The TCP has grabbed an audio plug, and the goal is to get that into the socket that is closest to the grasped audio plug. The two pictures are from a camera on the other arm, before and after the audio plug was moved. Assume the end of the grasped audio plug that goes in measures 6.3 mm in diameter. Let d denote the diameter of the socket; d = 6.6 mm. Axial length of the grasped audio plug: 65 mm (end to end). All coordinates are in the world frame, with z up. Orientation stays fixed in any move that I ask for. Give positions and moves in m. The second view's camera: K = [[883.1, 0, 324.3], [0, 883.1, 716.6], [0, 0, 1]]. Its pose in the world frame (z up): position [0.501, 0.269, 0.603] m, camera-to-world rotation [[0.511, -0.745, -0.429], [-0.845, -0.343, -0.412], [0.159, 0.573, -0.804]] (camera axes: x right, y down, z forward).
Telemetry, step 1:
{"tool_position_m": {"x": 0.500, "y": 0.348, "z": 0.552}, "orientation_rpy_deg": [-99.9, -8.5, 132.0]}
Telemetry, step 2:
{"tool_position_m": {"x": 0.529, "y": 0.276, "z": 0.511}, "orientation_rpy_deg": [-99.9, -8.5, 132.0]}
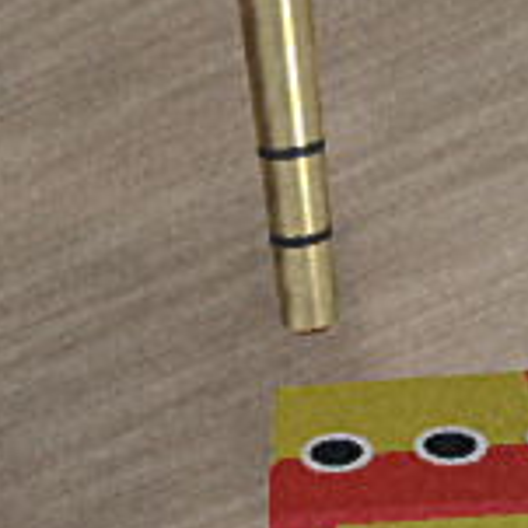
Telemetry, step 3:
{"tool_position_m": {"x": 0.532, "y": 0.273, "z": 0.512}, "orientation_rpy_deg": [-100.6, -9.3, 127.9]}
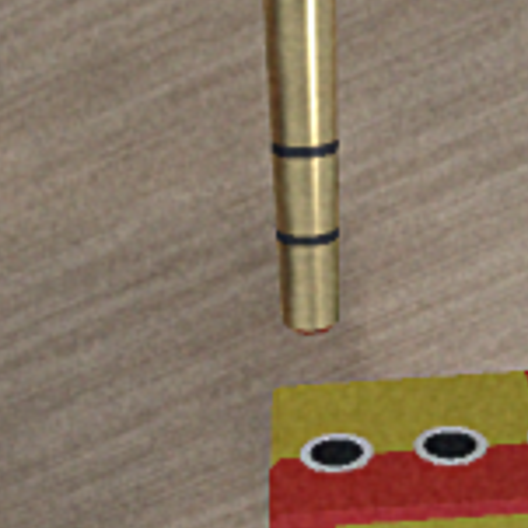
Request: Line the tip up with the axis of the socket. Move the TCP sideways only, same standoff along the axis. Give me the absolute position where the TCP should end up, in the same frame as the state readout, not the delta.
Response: {"x": 0.534, "y": 0.271, "z": 0.511}
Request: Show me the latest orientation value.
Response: [-100.6, -9.3, 127.9]
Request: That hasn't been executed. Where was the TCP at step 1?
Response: {"x": 0.500, "y": 0.348, "z": 0.552}
